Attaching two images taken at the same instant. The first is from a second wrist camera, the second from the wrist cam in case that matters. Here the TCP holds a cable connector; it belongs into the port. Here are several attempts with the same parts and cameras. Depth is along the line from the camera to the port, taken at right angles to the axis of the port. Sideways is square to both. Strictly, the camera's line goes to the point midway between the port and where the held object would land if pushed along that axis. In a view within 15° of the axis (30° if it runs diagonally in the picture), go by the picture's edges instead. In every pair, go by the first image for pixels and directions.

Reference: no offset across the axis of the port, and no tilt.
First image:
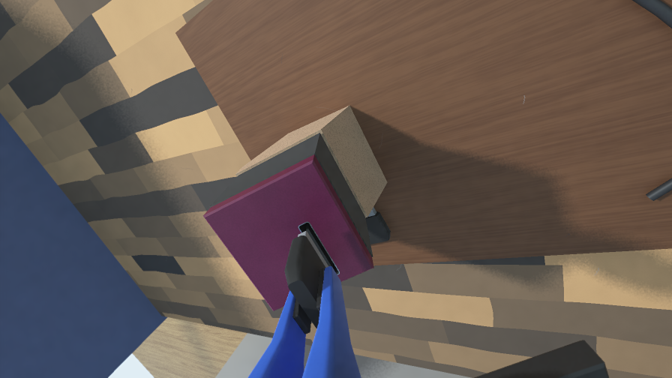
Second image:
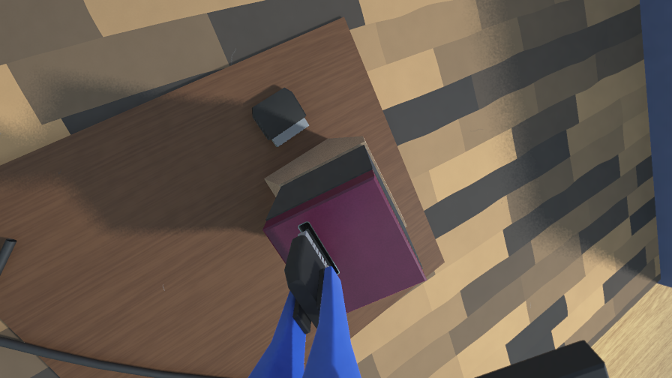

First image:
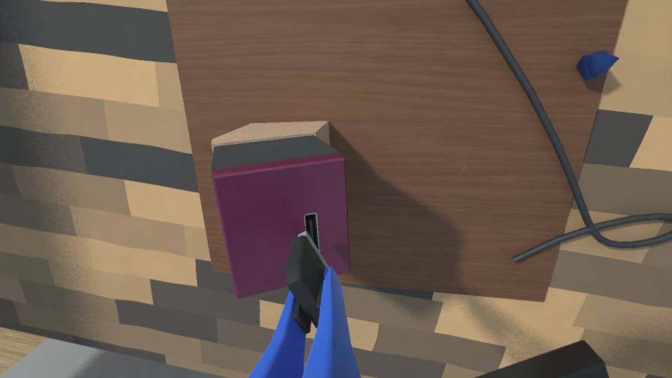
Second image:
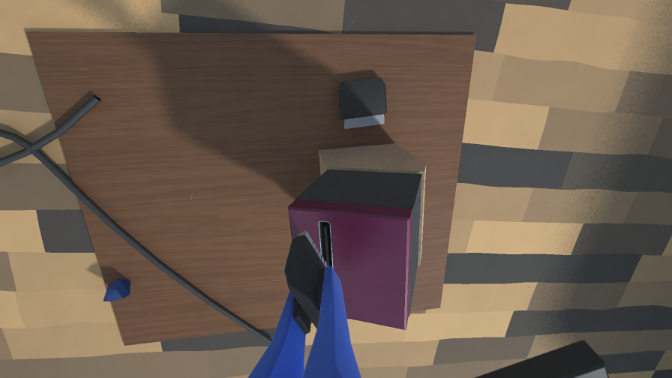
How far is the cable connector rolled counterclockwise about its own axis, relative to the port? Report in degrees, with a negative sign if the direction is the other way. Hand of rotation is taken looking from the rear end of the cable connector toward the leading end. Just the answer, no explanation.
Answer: +24.5
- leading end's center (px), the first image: (318, 259)
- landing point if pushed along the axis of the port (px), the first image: (313, 248)
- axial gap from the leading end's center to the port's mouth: 11 mm
